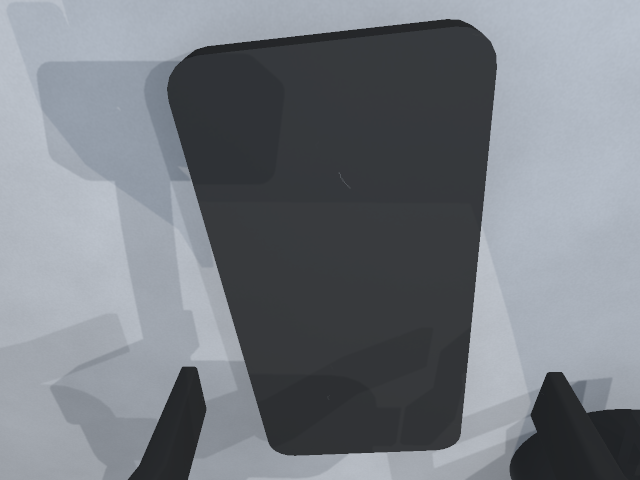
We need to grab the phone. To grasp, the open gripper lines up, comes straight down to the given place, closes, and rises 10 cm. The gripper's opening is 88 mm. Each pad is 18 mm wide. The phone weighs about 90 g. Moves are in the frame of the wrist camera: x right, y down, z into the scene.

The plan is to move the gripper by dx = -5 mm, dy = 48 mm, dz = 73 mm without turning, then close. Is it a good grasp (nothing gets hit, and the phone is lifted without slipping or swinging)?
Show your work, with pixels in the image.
Open fingertips: (234, 449) and (445, 453)
Their height above the table: 6 mm
Way in: clear.
The fingers overlap it by 3 mm from their tips.
They only catch its edge, so the first finger pushes it aside.
Answer: No.

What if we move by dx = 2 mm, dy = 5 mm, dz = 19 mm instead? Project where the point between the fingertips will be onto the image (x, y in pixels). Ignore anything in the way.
(370, 389)

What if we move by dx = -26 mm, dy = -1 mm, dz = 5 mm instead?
(270, 384)

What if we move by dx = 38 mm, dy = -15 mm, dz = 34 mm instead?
(471, 314)

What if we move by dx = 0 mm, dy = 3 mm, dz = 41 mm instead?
(356, 361)

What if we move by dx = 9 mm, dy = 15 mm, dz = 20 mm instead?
(389, 418)

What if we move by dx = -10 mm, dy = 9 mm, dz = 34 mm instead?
(329, 384)
